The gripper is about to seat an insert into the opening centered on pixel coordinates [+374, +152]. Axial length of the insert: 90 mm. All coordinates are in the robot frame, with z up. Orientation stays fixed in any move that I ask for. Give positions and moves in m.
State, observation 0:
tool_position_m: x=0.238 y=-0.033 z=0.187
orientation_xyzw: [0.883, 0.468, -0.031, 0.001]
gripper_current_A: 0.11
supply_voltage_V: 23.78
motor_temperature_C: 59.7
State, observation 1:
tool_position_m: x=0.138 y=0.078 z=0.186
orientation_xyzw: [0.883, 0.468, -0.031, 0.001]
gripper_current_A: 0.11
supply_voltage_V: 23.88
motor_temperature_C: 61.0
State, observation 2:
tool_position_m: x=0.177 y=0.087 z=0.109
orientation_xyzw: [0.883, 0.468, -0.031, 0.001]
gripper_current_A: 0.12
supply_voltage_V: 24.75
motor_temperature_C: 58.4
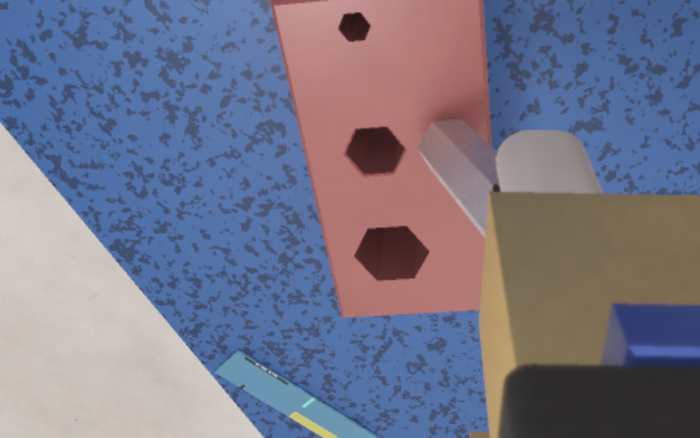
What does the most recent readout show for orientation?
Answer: [0.883, 0.468, -0.031, 0.001]
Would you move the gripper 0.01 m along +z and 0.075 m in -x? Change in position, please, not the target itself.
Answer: x=-0.075 y=0.000 z=0.010
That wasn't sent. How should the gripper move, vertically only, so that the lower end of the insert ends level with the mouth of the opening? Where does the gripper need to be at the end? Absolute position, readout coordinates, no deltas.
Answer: x=0.177 y=0.087 z=0.105
